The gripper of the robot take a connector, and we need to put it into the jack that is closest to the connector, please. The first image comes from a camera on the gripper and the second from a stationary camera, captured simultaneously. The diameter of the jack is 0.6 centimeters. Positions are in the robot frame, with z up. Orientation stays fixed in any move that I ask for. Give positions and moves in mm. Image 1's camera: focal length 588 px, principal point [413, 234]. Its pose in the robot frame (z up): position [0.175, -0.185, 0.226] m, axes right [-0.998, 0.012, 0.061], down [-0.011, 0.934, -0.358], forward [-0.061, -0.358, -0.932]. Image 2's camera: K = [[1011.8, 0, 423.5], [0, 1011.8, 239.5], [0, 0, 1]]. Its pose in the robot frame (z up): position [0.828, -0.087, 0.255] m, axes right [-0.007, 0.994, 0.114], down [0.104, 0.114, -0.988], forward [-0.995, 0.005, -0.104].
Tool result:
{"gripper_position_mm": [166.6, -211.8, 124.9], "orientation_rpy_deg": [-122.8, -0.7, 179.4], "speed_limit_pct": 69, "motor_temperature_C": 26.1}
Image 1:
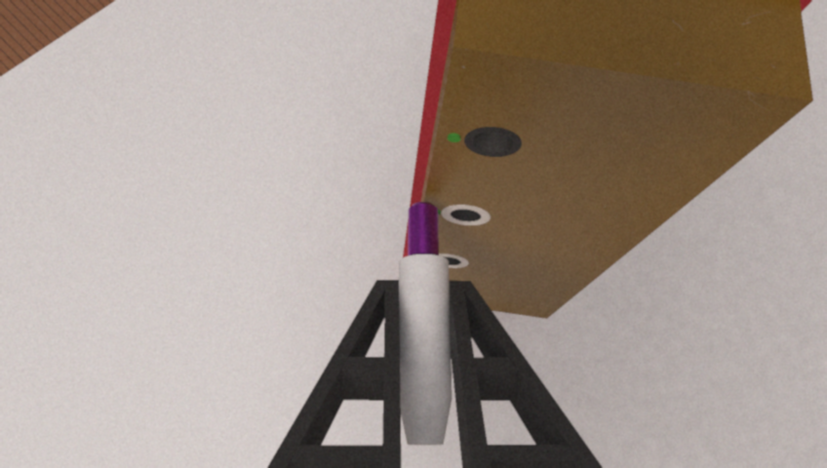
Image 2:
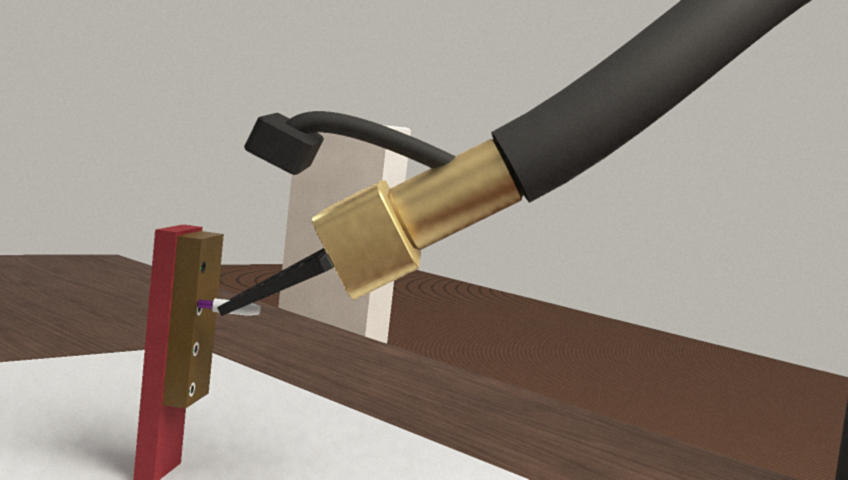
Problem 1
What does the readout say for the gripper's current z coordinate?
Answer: 124.9
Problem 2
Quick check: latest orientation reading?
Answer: [-122.8, -0.7, 179.4]
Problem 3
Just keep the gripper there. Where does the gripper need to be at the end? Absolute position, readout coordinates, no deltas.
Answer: [166.6, -211.8, 124.9]
